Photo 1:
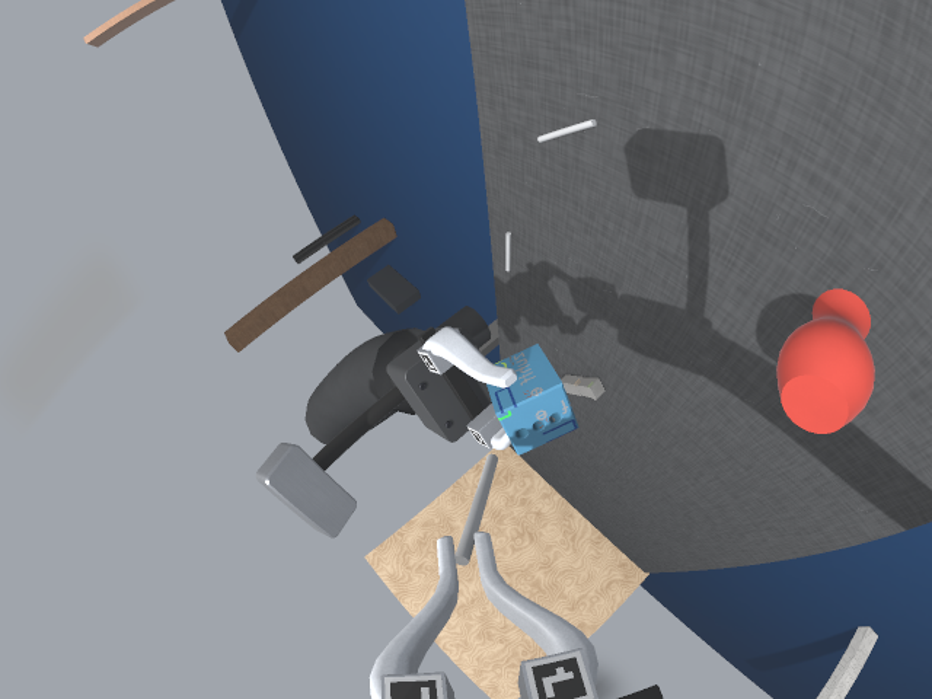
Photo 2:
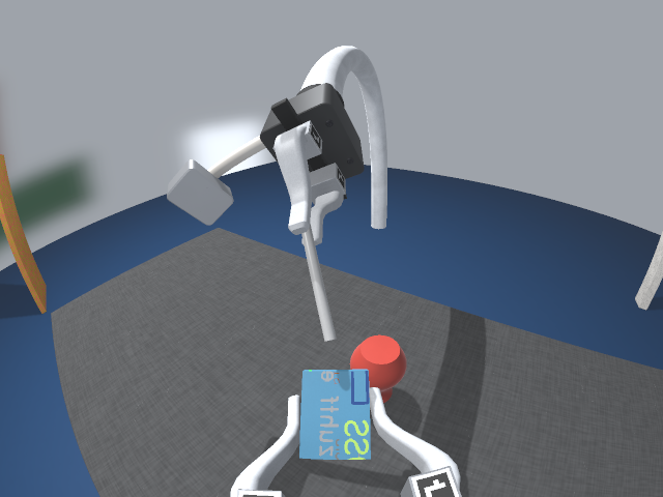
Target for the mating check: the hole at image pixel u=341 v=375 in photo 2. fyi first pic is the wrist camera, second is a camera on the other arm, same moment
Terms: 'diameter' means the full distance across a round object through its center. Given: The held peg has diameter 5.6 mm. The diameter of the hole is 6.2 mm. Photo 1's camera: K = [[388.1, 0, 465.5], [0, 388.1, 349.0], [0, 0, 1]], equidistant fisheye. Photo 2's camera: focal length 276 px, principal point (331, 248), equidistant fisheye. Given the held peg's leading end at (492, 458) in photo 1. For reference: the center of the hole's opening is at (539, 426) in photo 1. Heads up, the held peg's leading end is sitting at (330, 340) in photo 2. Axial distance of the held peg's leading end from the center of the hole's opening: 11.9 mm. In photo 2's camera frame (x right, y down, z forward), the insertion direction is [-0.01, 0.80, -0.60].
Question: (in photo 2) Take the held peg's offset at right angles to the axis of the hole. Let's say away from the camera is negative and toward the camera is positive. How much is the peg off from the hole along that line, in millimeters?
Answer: +25.9 mm

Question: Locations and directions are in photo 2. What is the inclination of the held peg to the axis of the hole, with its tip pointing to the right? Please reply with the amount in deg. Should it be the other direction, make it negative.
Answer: +13.2

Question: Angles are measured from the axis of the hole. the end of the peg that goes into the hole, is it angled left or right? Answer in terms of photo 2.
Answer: right

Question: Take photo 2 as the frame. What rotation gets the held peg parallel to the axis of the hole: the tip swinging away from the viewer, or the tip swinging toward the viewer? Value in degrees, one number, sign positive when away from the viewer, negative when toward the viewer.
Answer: -15.3

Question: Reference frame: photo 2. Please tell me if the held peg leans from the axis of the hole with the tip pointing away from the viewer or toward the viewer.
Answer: away
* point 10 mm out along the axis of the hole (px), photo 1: (544, 438)
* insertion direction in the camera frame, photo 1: [-0.11, -0.44, 0.89]
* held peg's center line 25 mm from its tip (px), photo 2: (319, 289)
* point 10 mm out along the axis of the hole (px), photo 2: (341, 357)
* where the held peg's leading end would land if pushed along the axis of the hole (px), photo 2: (330, 365)
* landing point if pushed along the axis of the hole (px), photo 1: (488, 442)
